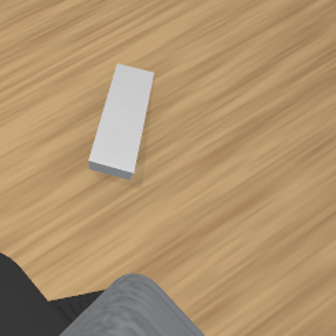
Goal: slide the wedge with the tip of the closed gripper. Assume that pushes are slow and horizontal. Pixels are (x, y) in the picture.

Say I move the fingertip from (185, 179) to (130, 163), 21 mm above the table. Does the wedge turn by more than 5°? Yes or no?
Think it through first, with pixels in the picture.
In the picture, it goes mostly left.
The center of mass is at (120, 129). Projected to the push's height, it's at (121, 125).
The push's line passes below the center of mass.
Pushing left, below the center of mass, turns it clockwise.
Answer: Yes
